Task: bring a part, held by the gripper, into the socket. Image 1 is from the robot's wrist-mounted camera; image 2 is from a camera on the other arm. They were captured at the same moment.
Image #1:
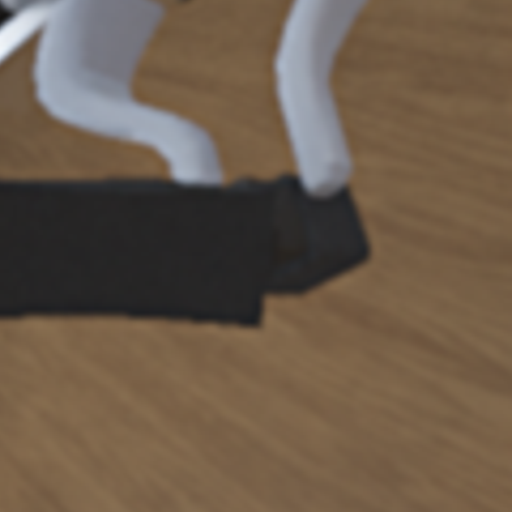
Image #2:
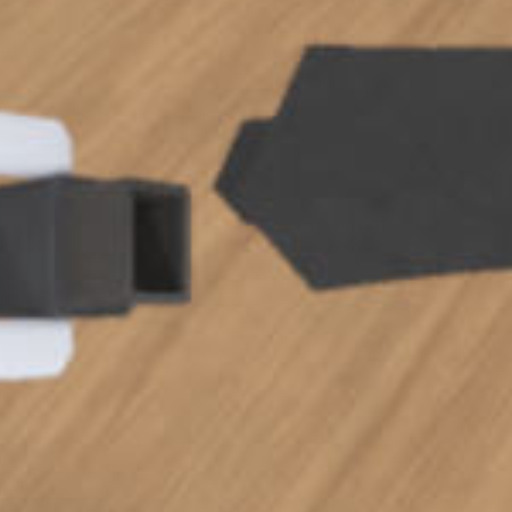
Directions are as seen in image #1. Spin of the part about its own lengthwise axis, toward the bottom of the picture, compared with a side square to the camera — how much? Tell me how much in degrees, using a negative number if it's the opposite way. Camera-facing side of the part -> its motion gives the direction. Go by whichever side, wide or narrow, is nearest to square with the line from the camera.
5
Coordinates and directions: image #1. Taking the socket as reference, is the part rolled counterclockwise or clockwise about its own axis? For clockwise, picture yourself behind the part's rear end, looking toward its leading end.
Clockwise
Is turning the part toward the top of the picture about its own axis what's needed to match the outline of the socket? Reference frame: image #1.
Yes
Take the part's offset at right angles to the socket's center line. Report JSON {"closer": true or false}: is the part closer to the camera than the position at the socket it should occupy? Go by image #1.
{"closer": true}
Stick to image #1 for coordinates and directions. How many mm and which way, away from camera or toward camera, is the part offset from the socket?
10.7 mm toward the camera.
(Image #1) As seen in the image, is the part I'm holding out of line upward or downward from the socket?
downward
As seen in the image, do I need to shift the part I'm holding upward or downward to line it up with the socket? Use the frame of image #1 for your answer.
upward
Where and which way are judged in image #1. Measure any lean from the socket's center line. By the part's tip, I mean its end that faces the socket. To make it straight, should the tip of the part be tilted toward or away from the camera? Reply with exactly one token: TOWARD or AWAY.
AWAY
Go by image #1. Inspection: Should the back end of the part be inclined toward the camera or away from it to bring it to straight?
The back end should be inclined 2° toward the camera.
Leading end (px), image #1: [248, 251]
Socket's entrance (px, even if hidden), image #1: [219, 231]
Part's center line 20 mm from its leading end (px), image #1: [144, 247]
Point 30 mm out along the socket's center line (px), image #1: [71, 220]
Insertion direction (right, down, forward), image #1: [0.56, 0.01, 0.83]
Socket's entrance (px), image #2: [158, 242]
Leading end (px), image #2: [241, 172]
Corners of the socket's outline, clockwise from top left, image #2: [132, 189], [182, 196], [183, 292], [133, 292]
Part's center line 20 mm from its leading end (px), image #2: [389, 163]
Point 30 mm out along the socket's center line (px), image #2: [384, 226]
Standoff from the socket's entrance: 6.8 mm
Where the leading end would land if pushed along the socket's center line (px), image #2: [197, 177]
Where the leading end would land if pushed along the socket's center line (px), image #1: [278, 252]
